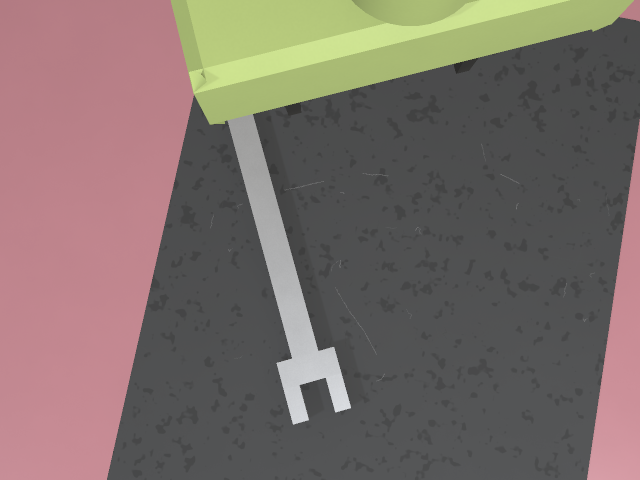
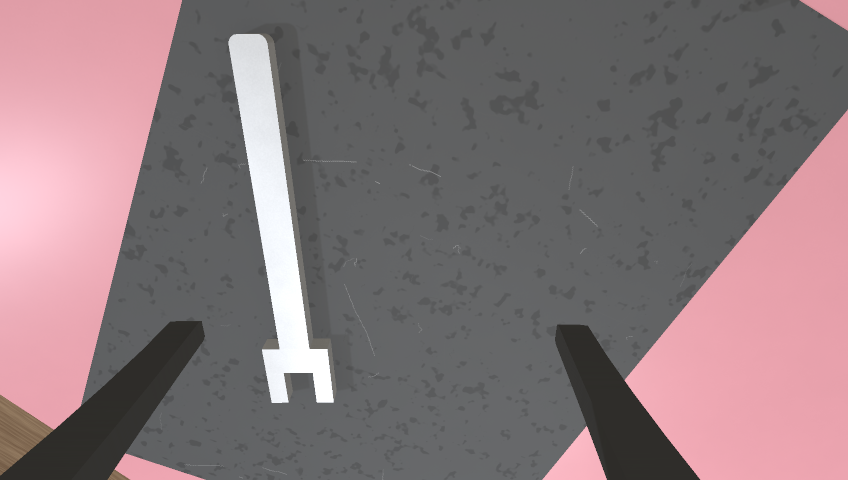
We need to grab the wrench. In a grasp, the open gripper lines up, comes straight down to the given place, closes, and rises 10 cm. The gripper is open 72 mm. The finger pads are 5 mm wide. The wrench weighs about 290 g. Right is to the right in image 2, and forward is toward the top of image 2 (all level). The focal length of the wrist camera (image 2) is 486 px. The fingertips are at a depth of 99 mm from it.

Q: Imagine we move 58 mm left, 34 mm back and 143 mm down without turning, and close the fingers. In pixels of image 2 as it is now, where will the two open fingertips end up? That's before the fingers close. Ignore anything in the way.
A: [222, 220] and [365, 221]

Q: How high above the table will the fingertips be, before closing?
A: 5 mm

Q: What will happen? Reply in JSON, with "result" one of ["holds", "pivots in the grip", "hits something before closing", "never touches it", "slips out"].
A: {"result": "holds"}

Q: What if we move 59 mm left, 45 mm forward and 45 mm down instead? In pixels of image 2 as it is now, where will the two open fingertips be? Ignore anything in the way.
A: [13, 76] and [297, 77]

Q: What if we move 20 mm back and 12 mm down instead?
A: [240, 367] and [536, 370]
